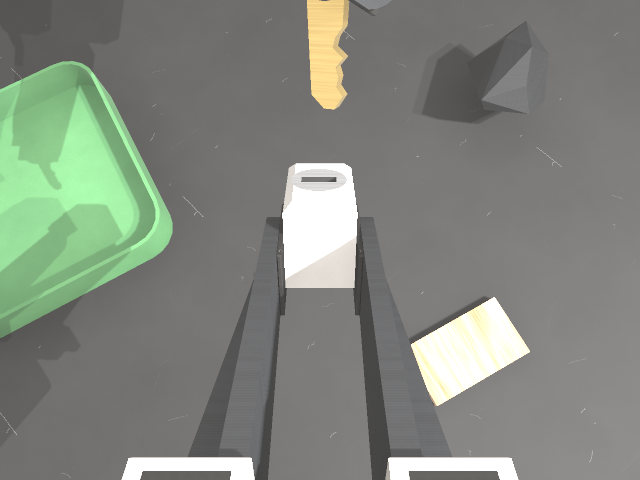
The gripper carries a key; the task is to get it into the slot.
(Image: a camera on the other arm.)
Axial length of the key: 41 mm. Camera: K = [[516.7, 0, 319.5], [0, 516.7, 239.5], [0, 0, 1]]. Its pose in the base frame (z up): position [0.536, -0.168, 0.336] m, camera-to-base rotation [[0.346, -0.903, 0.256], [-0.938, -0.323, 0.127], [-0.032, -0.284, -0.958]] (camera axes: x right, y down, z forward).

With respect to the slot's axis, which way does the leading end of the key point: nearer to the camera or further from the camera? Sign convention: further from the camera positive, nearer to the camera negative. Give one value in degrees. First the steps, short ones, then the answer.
If it were straight, the key would be seen about 74° from end-on
It's seen about 75° from end-on
Its tail end leans 75 - 74 = 1° further from the camera, so its leading end points nearer to the camera
So: -1

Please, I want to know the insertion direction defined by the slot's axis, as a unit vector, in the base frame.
[-0.66, -0.22, -0.72]

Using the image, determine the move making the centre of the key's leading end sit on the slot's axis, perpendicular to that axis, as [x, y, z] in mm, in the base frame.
[3.8, 4.7, -4.9]

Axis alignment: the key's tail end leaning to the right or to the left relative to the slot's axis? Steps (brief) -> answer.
Leading end at [331, 107]
20 mm back along its center line: [328, 13]
If it were straight, that would be at [332, 13]
The difference has a component of 3.9 px to the left
At about 4.74 px/mm, that's 3.9 / 4.74 = 0.8 mm
Its tail end leans asin(0.8 / 20) = 2° that way, so its leading end points to the right
So: left

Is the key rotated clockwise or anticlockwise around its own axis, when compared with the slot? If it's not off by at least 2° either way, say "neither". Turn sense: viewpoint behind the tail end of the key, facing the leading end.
clockwise

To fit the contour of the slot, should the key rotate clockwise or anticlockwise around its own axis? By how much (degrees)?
26° anticlockwise

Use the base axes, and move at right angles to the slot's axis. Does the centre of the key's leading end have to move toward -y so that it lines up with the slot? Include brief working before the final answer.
Move to the right ≈ -3.0 mm, along [0.34, -0.94, -0.03]
Move further from the camera ≈ 7.2 mm, along [0.68, 0.26, -0.69]
y: -3.0 × -0.94 + 7.2 × 0.26 = 4.7 mm
So: no

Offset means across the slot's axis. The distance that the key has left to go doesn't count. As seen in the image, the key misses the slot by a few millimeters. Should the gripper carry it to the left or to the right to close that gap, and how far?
To the left, 3.0 mm

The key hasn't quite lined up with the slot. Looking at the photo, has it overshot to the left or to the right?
It has overshot to the right.

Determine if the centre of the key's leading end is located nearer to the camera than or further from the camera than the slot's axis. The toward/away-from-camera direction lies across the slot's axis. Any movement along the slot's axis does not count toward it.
nearer

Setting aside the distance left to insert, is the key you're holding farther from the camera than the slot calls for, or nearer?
Nearer

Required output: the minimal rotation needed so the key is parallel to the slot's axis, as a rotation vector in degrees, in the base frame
[2, 0, -2]
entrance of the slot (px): [318, 179]
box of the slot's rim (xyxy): [301, 177, 336, 181]
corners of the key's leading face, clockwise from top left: [323, 108], [329, 105], [339, 106], [334, 109]
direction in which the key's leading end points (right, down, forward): [0.04, 0.87, 0.49]
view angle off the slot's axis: 67°
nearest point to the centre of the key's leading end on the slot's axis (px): [318, 99]
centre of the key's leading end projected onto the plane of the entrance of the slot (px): [330, 190]
